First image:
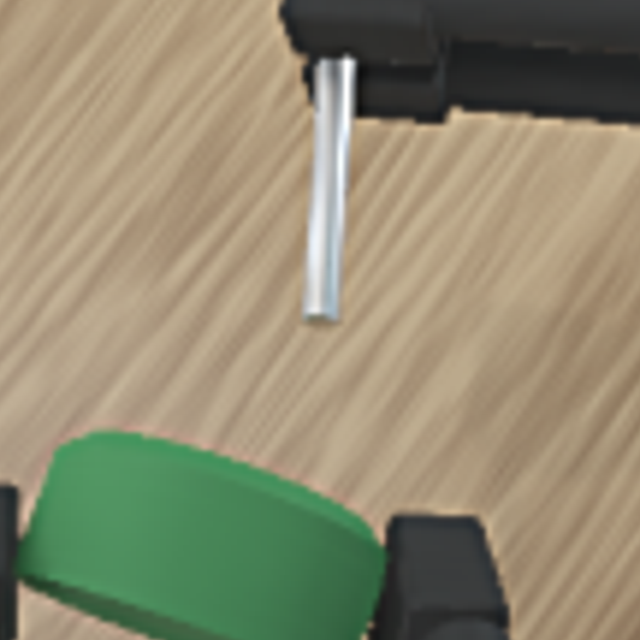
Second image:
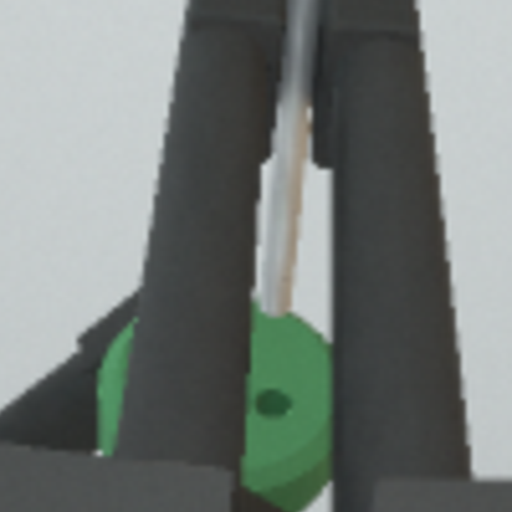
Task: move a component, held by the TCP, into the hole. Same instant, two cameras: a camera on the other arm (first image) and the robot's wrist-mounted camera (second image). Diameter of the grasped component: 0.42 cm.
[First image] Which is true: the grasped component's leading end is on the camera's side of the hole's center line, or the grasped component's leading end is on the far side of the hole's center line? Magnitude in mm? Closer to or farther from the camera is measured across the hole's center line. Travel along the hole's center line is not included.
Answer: camera's side, 1 mm
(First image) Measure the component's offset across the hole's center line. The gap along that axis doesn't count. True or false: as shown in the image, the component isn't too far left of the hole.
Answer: False
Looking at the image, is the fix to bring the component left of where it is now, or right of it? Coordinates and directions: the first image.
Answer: The fix is to bring it right.
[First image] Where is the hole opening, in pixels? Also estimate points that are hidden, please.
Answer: (271, 513)
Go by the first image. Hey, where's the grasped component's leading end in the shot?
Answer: (320, 323)
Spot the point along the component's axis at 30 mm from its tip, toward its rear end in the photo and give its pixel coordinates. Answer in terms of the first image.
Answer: (335, 81)
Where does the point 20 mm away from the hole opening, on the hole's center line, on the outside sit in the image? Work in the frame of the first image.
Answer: (328, 341)
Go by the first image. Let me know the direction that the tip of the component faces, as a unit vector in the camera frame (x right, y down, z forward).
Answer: [-0.10, 0.91, -0.40]
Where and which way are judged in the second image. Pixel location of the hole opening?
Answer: (272, 402)
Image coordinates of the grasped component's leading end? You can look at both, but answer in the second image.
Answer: (274, 307)
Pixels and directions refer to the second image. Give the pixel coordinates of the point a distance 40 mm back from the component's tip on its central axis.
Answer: (299, 39)
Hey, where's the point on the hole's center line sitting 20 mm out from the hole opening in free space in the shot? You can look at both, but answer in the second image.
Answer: (285, 320)
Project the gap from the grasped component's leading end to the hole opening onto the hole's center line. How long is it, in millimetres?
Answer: 21 mm
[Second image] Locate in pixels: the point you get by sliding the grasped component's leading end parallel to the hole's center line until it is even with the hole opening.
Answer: (262, 395)
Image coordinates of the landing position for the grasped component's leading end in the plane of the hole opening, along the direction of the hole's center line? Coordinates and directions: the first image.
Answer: (259, 507)
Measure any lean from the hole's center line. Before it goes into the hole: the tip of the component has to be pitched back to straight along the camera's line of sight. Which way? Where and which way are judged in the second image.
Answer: Away from the lens
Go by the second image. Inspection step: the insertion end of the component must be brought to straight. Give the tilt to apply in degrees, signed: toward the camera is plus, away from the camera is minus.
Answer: -14°
